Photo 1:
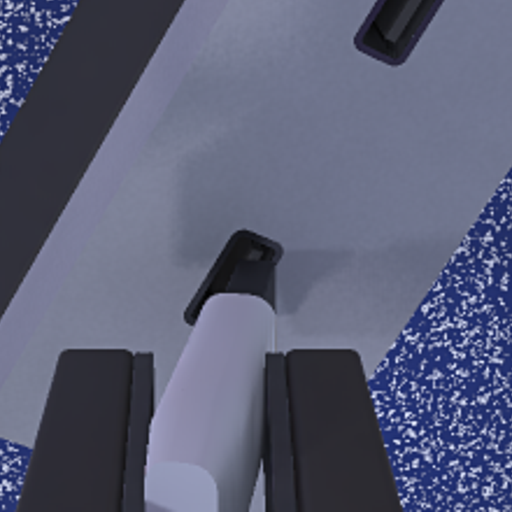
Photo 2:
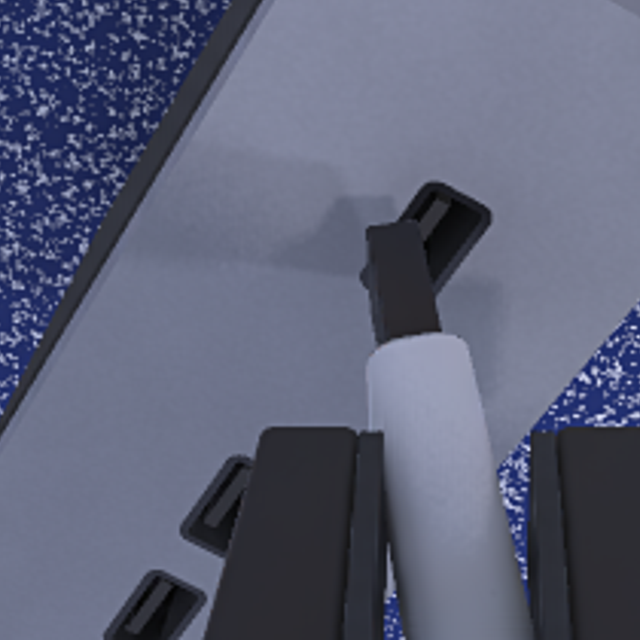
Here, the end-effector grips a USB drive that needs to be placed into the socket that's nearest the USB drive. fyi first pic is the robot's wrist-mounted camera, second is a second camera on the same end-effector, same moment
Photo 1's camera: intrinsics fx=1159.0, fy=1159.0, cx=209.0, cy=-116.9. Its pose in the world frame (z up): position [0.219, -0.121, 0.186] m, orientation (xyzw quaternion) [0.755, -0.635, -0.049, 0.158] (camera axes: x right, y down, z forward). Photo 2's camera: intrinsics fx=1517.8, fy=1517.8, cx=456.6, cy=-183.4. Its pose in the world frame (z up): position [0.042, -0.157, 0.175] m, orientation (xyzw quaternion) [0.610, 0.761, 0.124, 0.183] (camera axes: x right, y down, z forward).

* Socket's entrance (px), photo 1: (233, 283)
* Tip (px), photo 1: (256, 308)
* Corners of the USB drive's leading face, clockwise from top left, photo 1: (238, 257), (276, 260), (275, 358), (237, 354)
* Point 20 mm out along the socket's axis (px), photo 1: (261, 403)
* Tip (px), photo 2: (393, 264)
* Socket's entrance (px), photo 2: (425, 248)
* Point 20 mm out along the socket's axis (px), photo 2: (387, 419)
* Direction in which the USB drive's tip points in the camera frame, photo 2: [-0.20, -0.59, 0.78]
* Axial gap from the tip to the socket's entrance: 3.6 mm
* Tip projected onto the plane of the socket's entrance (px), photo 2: (399, 237)
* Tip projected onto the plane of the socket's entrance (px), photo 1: (252, 289)
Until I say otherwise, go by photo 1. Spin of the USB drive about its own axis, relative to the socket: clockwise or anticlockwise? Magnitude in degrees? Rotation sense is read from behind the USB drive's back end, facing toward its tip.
29.4 degrees anticlockwise
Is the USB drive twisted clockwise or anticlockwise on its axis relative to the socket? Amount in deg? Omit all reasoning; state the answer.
29.4 degrees anticlockwise
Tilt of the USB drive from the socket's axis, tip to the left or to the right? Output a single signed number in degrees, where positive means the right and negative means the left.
15.3
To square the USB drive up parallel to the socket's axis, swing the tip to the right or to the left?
Left
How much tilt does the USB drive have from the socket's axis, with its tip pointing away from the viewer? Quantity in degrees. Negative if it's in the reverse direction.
16.5
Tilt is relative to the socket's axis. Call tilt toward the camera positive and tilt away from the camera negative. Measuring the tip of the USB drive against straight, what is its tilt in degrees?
-16.5°
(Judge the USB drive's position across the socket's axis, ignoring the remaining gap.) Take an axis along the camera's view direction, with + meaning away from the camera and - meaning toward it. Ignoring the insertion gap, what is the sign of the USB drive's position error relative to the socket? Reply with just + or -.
+
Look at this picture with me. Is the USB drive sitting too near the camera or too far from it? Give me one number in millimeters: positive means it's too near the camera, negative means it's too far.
-1.4 mm
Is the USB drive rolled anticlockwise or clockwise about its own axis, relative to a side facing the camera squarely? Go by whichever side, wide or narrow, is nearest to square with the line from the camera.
Anticlockwise
